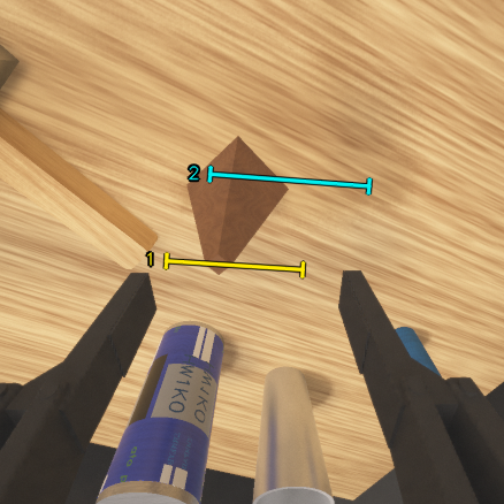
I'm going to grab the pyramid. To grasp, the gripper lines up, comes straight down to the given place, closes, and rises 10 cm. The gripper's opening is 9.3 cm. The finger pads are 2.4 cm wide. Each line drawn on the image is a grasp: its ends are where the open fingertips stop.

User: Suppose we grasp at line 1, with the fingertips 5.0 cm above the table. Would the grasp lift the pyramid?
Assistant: No
